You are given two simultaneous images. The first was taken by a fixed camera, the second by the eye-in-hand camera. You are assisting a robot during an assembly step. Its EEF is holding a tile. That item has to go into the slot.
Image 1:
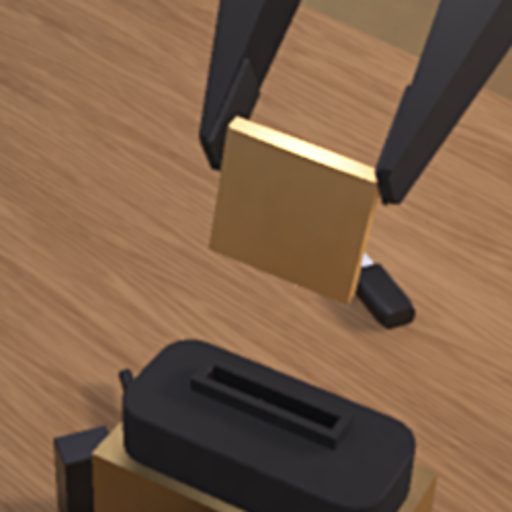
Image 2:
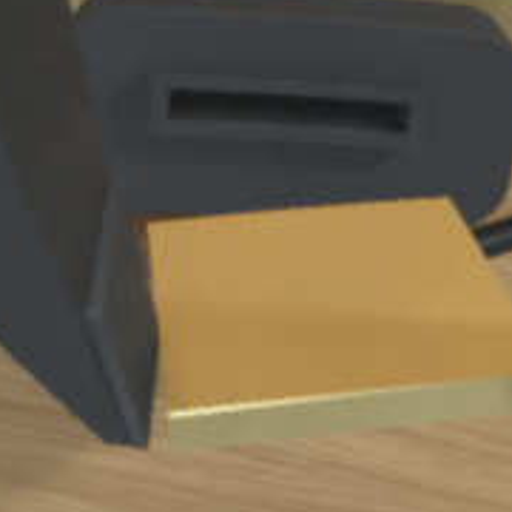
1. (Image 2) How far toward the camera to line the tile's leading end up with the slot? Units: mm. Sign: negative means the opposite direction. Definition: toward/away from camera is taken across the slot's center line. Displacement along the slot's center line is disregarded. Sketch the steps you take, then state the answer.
Image 2: leading end at (300, 225), slot at (288, 111)
Image 1: leading end at (280, 272), slot at (271, 396)
Let g be the gap along the axis, d the offset away from image 2's camera, and s the offset to the right in image 2
s ≈ 0.2 mm
In image 2 it looks 17.2 mm out along the axis: 0.37 g + 0.93 d = 17.2
In image 1 it looks 36.6 mm out along the axis: 0.73 g - 0.66 d - 0.19 s = 36.6
Solving: g = 49.2 mm, d = -1.1 mm
So: -1.1
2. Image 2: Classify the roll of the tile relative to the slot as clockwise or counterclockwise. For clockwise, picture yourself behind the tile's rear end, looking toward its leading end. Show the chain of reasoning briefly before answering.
Across its leading end, its midline runs from (149, 240) to (447, 213)
Matched to the slot, that would run from (148, 227) to (445, 226)
So it's rolled about 6° counterclockwise
So: Counterclockwise
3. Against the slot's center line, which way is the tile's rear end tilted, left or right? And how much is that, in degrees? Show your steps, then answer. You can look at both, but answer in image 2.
Leading end at (300, 225)
30 mm back along its center line: (340, 336)
If it were straight, that would be at (311, 336)
The difference has a component of 28.1 px right
At about 7.94 px/mm, that's 28.1 / 7.94 = 3.5 mm
Its rear end leans asin(3.5 / 30) = 7° that way, so its leading end points left
So: 7° right
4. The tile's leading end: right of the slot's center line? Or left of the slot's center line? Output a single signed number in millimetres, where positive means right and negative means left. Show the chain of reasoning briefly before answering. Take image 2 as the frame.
Leading end at (300, 225), slot at (288, 111)
Gap along the axis ≈ 49.2 mm
Pushed straight in, it lands at (289, 105)
Its miss has a component of 0.9 px right
Scale that way ≈ 5.33 px/mm
Offset = 0.9 / 5.33 = 0.2 mm
So: +0.2
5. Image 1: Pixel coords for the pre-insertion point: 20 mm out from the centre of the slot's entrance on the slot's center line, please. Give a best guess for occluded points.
(274, 348)
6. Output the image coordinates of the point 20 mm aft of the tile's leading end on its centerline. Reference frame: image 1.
(291, 220)
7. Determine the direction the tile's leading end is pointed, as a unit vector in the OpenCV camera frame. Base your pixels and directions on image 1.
[-0.13, 0.76, 0.64]
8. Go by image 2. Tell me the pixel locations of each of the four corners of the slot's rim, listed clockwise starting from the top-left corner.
(168, 89), (410, 105), (405, 134), (167, 120)
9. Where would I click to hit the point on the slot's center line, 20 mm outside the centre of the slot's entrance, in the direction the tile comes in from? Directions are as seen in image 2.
(292, 153)
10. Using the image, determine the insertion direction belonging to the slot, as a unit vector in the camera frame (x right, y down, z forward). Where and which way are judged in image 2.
[-0.09, -0.66, 0.75]
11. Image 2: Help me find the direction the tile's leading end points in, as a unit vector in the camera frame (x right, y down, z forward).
[-0.20, -0.66, 0.72]
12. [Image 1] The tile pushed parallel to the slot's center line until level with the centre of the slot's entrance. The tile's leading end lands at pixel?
(273, 394)
